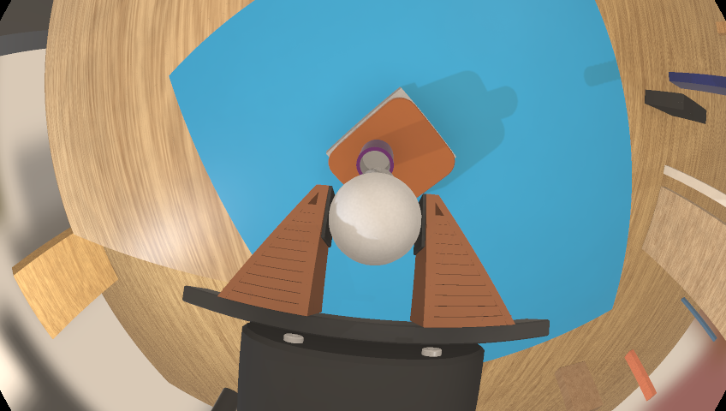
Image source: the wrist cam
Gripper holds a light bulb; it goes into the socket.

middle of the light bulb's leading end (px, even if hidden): [378, 183]
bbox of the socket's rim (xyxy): [360, 150, 390, 179]
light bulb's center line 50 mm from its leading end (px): [373, 240]
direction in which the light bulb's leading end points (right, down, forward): [0.08, -0.40, 0.91]
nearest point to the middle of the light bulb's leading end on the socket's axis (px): [370, 188]
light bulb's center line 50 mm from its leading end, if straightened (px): [370, 245]
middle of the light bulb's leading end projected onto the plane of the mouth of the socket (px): [380, 161]

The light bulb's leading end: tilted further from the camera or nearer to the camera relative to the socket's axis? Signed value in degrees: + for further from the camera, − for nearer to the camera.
2

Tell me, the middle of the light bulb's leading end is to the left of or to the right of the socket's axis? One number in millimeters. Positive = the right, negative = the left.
3.1

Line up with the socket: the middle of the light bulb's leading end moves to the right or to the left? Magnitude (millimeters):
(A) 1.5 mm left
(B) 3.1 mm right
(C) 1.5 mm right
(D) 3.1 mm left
D

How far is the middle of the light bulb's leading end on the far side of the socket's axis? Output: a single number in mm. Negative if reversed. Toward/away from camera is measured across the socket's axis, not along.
-2.8

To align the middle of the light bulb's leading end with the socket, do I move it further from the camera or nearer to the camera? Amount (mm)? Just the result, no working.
further, 2.8 mm
